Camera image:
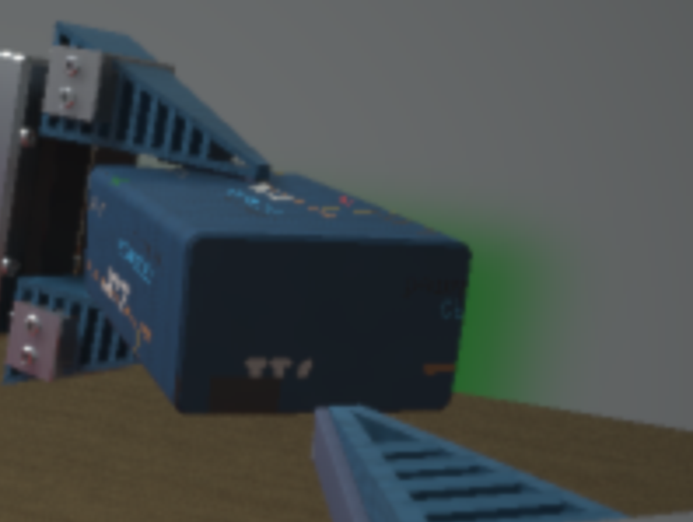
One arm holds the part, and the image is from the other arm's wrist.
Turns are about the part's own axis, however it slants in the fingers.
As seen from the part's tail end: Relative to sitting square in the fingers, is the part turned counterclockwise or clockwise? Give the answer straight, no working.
clockwise
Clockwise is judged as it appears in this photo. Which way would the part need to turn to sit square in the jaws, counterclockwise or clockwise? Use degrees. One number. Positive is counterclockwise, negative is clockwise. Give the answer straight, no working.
-7
